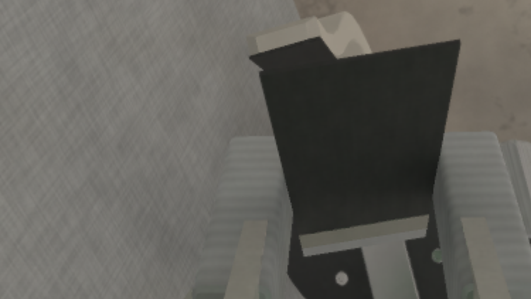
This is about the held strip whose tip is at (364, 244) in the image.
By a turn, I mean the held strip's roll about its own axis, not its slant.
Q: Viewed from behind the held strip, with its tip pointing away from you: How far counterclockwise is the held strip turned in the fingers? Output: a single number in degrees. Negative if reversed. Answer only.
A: 9
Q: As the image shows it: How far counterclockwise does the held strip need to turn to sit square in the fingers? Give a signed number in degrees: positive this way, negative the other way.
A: -9
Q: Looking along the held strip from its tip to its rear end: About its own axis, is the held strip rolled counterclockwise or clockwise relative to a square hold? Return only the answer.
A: Clockwise
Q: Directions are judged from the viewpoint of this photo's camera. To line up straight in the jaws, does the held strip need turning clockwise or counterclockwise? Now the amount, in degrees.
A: Clockwise, 9°
